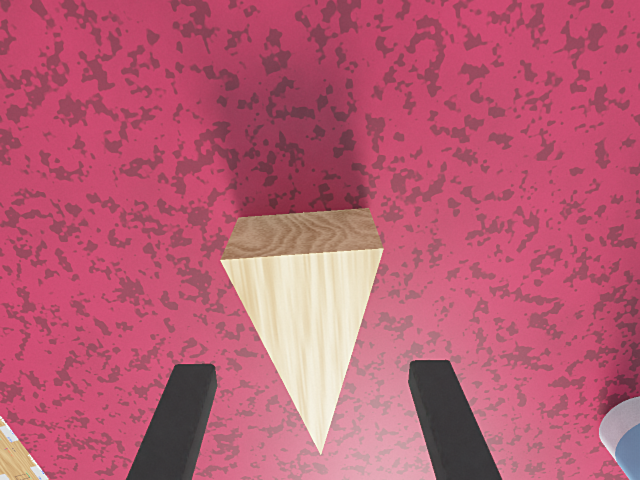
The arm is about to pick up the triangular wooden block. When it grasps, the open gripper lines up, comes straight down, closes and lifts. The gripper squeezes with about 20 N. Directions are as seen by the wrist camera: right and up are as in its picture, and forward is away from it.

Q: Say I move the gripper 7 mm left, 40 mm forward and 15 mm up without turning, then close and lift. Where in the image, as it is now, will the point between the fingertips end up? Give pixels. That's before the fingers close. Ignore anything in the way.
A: (299, 311)

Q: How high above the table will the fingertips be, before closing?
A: 24 mm

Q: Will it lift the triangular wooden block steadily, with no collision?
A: Yes.

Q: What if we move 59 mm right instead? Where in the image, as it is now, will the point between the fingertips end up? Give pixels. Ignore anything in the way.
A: (483, 373)

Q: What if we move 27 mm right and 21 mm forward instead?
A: (383, 357)
